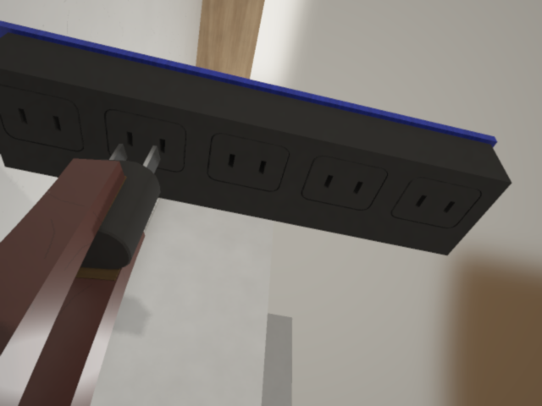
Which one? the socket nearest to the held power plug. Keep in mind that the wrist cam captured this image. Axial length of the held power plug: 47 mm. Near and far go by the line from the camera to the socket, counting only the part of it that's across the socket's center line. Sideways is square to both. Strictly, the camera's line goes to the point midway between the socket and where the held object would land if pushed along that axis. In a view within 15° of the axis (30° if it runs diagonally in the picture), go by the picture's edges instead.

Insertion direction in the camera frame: [0.08, -0.70, 0.71]
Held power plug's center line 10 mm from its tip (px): (131, 168)
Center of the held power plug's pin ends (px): (140, 151)
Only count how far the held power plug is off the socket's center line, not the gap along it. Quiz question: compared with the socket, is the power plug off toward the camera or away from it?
Toward it
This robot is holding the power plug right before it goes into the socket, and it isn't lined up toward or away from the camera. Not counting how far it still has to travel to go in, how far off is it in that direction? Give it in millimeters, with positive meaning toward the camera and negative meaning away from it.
+4 mm
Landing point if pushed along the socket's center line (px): (148, 135)
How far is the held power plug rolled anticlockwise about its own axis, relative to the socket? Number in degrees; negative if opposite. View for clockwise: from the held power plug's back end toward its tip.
12.2
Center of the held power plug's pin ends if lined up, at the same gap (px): (138, 158)
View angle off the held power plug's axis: 43.3°
